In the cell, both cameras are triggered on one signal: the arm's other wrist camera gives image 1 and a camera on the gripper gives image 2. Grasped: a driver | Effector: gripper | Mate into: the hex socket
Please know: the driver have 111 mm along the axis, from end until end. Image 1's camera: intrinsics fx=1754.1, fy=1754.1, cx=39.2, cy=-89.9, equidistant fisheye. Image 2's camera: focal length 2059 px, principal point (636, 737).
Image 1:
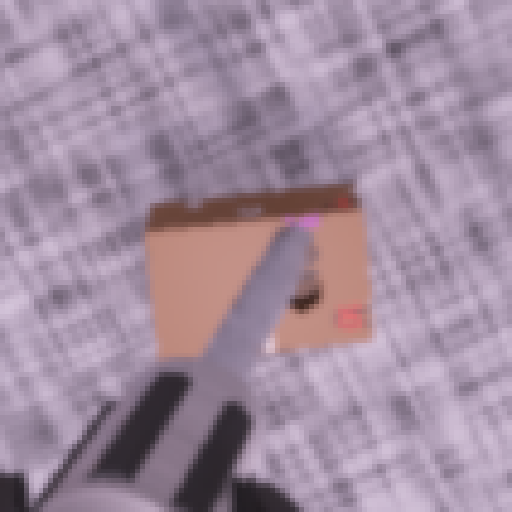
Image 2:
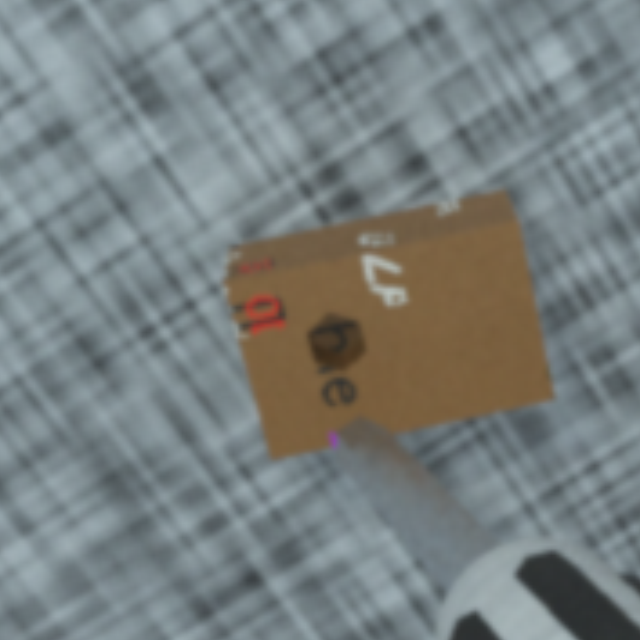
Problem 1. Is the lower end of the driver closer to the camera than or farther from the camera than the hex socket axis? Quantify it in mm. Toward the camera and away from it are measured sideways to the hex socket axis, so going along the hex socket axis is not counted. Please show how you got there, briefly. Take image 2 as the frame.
Image 2: tip at (360, 443), hex socket at (337, 342)
Image 1: tip at (295, 241), hex socket at (301, 292)
Let g be the gap along the axis, d the offset away from image 2's camera, and s the offset to the right in image 2
s ≈ 2.1 mm
In image 2 it looks 11.8 mm out along the axis: 0.25 g + 0.97 d - 0.02 s = 11.8
In image 1 it looks -7.9 mm out along the axis: 0.29 g - 0.94 d - 0.18 s = -7.9
Solving: g = 7.4 mm, d = 10.3 mm
Final answer: farther, 10.3 mm
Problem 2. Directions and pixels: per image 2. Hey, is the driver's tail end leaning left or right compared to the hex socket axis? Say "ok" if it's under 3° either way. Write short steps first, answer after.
Tip at (360, 443)
50 mm back along its center line: (469, 563)
If it were straight, that would be at (372, 601)
The difference has a component of 99.3 px right
At about 10.49 px/mm, that's 99.3 / 10.49 = 9.5 mm
Its tail end leans asin(9.5 / 50) = 11° that way, so its tip points left
Final answer: right
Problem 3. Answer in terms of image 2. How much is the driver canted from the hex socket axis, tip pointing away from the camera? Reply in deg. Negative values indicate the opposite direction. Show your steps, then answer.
Tip at (360, 443)
50 mm back along its center line: (469, 563)
If it were straight, that would be at (372, 601)
The difference has a component of 29.4 px closer to the camera
At about 9.7 px/mm, that's 29.4 / 9.7 = 3.0 mm
Its tail end leans asin(3.0 / 50) = 3° that way, so its tip points farther from the camera
Final answer: +3
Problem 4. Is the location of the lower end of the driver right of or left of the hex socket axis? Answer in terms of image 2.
right
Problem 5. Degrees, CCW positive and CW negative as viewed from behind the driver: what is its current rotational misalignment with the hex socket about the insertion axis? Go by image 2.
-10°
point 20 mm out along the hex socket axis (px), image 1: (305, 330)
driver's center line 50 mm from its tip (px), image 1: (229, 358)
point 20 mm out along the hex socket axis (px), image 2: (339, 389)
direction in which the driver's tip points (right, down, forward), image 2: [-0.33, -0.36, 0.88]
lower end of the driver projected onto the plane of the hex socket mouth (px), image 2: (359, 425)
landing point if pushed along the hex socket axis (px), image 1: (293, 229)
